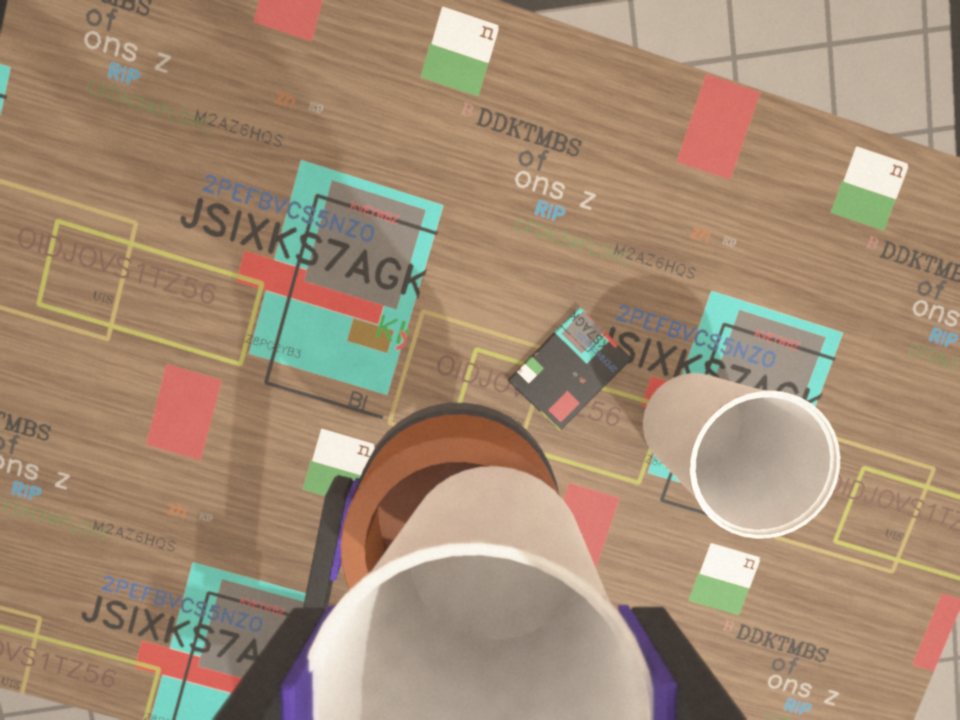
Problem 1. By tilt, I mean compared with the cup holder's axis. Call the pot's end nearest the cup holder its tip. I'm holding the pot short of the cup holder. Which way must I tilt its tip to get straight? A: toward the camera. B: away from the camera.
A
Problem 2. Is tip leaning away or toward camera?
away
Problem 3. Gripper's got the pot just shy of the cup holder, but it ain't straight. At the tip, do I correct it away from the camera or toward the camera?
Toward
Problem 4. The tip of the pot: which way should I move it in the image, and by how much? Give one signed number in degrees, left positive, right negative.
4.7°
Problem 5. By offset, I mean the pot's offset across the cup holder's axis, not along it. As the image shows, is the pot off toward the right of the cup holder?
Yes
